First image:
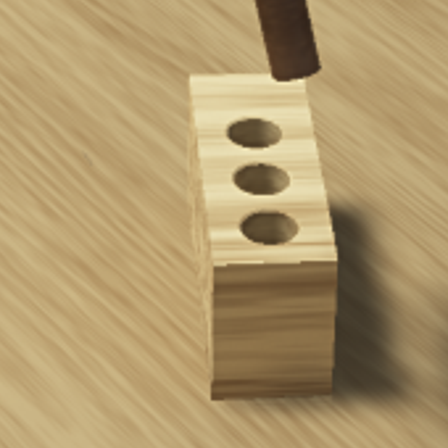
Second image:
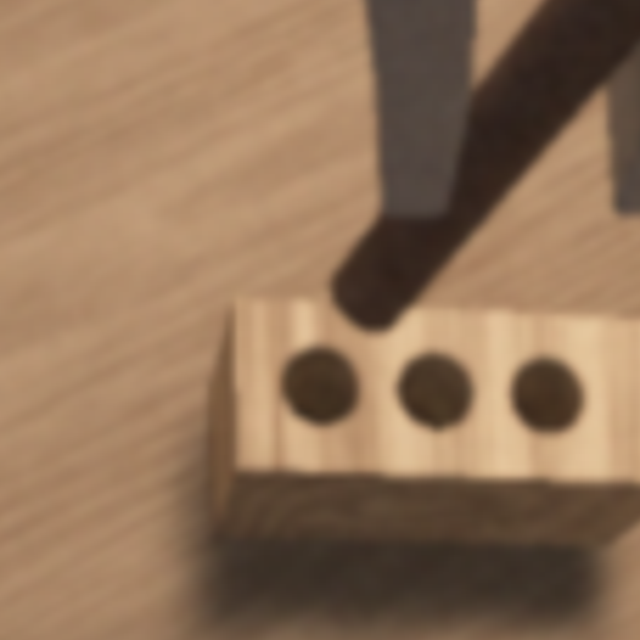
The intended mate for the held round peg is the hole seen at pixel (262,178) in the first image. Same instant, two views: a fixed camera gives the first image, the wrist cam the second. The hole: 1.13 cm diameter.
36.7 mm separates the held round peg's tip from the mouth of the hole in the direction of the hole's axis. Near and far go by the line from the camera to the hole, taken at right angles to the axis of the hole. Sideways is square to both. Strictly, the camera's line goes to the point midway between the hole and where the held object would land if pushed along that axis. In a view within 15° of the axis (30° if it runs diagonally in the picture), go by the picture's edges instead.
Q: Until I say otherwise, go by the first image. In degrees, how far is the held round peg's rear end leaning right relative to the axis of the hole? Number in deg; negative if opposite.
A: -14

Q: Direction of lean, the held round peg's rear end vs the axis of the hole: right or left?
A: left

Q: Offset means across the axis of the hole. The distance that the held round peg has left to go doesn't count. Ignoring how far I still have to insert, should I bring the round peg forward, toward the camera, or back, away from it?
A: I should bring it back.

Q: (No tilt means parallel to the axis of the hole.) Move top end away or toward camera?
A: toward

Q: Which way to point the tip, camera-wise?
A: Away from the camera.
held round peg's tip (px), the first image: (296, 72)
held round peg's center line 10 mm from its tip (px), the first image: (285, 21)
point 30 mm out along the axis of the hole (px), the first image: (265, 50)
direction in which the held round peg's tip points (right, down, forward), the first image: [0.19, 0.91, 0.37]
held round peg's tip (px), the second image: (365, 298)
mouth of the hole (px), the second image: (436, 391)
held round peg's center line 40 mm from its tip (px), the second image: (573, 42)
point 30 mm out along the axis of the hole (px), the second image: (500, 299)
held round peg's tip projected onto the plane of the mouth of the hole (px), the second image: (307, 412)
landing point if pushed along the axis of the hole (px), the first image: (290, 231)

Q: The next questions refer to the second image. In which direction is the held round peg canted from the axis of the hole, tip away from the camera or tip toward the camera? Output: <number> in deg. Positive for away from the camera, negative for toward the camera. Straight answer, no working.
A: -20
